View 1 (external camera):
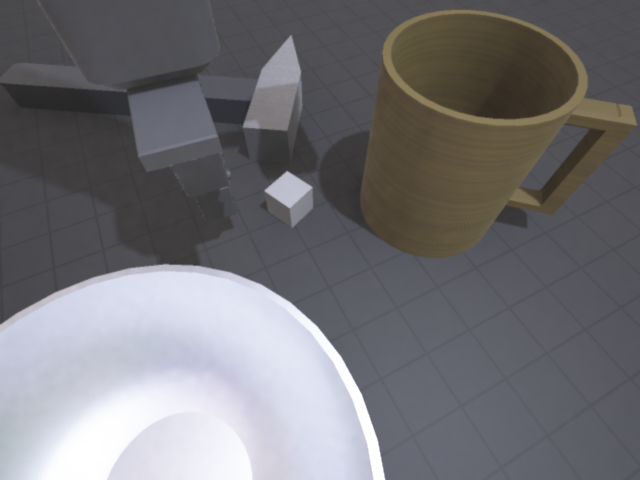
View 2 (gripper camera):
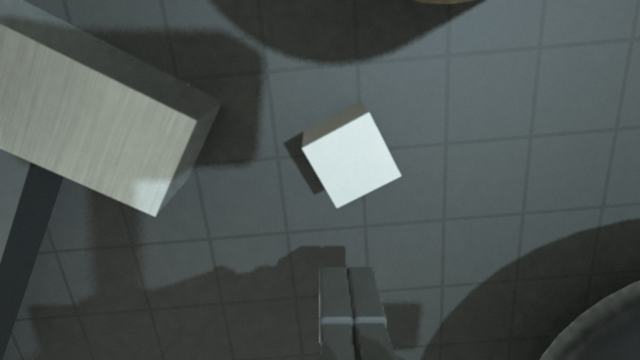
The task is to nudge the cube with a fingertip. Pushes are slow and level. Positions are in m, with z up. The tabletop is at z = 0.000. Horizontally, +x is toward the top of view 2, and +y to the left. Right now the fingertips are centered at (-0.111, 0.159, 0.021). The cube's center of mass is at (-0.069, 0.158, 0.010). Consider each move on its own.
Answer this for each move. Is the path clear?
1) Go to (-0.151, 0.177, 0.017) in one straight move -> Yes
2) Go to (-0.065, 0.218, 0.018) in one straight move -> No
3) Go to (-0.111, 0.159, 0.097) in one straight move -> Yes
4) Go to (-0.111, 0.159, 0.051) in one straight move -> Yes
